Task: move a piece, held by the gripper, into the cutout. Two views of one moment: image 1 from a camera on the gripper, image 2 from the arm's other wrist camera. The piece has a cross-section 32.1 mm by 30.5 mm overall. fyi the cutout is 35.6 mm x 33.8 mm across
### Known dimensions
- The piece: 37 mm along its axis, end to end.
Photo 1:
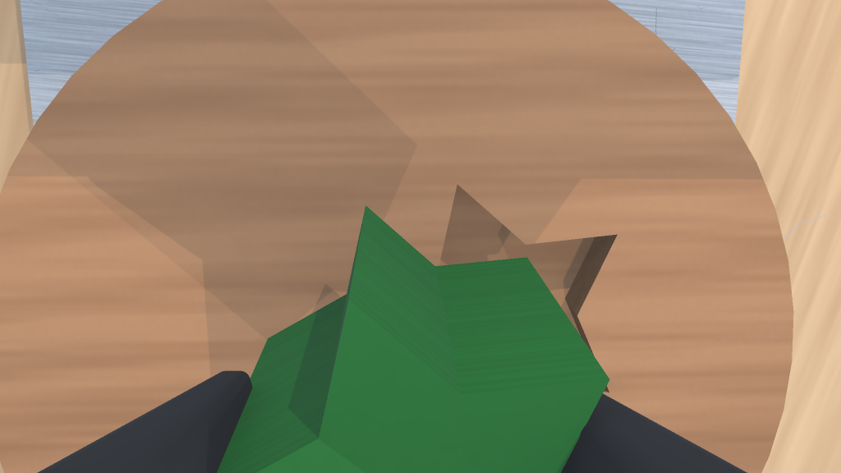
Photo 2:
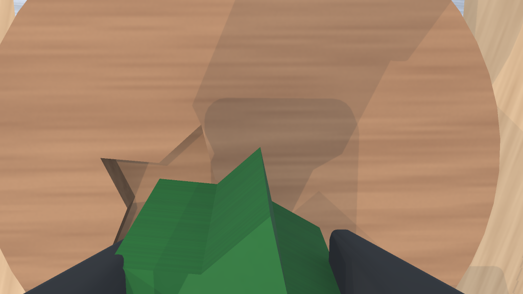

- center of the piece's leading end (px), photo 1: (410, 337)
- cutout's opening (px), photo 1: (500, 316)
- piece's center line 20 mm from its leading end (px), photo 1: (414, 409)
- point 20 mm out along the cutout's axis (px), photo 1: (524, 375)
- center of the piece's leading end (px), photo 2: (232, 227)
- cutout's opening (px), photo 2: (176, 207)
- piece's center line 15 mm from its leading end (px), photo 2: (230, 262)
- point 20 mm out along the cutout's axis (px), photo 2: (160, 246)
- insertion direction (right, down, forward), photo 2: [-0.04, -0.22, 0.98]
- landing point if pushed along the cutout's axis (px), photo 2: (233, 210)
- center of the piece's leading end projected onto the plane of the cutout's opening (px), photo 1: (408, 312)
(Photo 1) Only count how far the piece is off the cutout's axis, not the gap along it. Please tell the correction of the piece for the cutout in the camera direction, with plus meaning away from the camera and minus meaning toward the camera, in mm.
+3.6 mm
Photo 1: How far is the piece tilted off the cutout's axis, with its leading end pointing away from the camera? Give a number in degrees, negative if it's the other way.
0
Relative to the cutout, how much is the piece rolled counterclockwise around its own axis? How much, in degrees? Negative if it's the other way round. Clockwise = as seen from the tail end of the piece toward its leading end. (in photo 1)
-1
